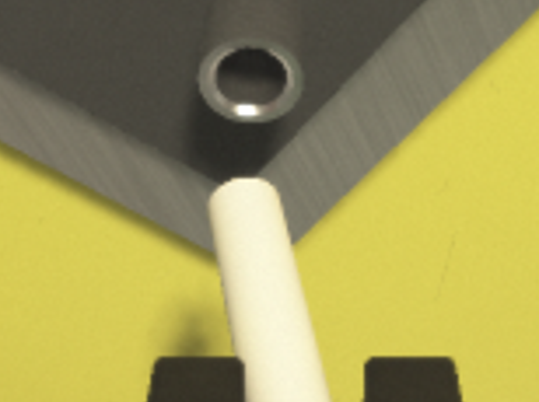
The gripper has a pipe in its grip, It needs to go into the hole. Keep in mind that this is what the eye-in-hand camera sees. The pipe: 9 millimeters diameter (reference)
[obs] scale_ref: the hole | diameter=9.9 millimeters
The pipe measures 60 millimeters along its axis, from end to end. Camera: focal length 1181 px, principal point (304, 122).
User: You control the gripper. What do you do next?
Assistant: Swing the pipe's tail end 10° left, pivoting on its tip. Shift the pipe 3.9 mm to the near side. Then slide it straight in.
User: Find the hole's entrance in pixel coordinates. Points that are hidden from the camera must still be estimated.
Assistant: (250, 81)
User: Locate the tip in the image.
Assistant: (243, 205)
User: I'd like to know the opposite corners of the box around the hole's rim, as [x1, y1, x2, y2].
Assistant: [214, 51, 287, 110]
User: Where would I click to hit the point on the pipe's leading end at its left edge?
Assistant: (207, 207)
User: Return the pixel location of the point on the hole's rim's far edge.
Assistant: (249, 110)
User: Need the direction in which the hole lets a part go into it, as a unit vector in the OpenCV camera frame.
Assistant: [0.00, -0.61, 0.79]
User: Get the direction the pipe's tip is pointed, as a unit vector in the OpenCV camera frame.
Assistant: [-0.18, -0.60, 0.78]
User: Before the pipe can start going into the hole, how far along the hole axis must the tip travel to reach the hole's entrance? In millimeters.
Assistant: 20.8 mm
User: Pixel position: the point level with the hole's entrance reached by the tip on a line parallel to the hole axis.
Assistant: (249, 104)
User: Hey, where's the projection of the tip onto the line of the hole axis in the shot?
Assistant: (244, 181)
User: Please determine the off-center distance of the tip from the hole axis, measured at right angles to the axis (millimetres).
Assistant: 3.9 mm
